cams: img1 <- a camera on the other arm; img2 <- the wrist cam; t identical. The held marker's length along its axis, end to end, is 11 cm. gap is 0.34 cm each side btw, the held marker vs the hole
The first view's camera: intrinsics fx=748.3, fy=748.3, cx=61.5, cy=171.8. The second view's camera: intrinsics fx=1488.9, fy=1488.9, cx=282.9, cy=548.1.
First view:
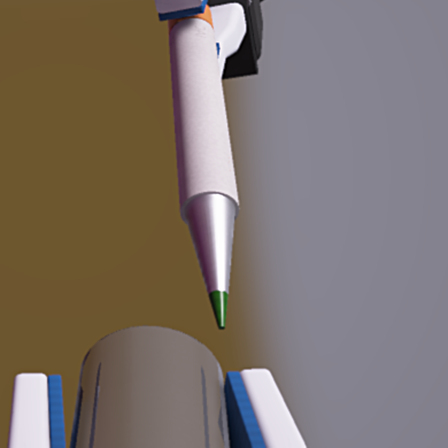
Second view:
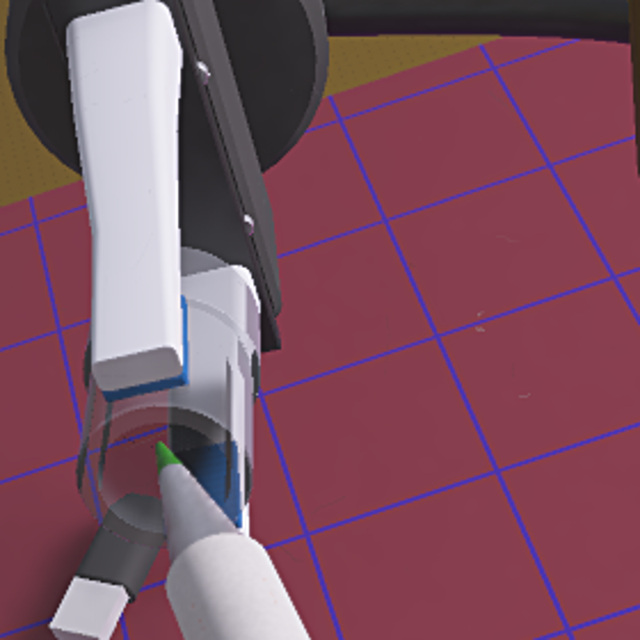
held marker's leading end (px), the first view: [221, 328]
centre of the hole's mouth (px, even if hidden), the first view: [150, 379]
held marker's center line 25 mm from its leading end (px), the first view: [211, 231]
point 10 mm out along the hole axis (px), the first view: [151, 343]
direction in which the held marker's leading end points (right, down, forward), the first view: [-0.06, 0.70, -0.71]
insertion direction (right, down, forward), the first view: [-0.12, 0.48, -0.87]
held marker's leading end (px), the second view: [159, 446]
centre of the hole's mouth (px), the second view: [164, 479]
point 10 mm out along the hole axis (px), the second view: [161, 518]
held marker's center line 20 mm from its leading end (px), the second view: [196, 527]
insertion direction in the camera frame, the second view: [-0.02, -0.60, 0.80]
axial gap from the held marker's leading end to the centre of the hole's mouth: 12 mm
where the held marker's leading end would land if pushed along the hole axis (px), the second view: [163, 400]
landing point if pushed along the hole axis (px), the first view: [225, 372]
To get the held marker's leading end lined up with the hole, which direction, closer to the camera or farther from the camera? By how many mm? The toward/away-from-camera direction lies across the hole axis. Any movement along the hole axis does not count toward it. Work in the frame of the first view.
2 mm farther
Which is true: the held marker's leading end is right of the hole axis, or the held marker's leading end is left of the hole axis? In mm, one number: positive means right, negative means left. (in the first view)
14
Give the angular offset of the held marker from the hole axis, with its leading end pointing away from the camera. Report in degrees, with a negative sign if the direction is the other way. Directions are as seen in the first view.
16
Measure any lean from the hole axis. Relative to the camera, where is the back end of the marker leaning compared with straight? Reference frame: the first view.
Toward the camera
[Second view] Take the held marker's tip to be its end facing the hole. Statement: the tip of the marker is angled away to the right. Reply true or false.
false
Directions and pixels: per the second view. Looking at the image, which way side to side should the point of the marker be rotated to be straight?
Right
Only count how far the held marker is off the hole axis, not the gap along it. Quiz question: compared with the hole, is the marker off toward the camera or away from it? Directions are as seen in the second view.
Toward it
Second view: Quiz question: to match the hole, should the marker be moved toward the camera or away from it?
Away from it
